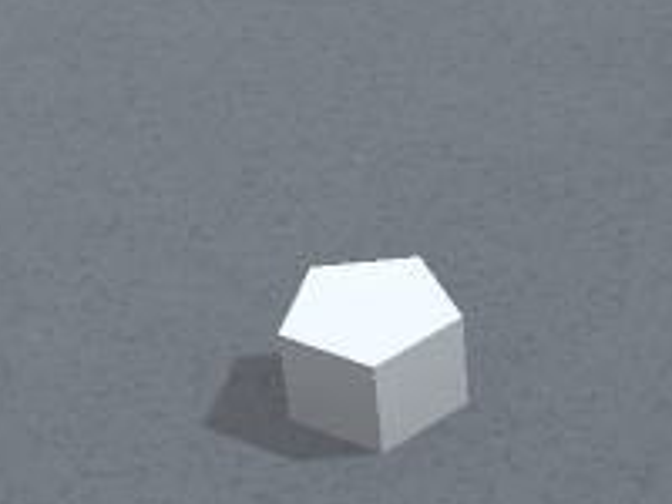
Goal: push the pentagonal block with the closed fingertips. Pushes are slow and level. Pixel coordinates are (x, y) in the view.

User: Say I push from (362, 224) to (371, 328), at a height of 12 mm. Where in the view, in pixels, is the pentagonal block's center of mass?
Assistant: (373, 350)

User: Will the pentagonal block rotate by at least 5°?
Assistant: No
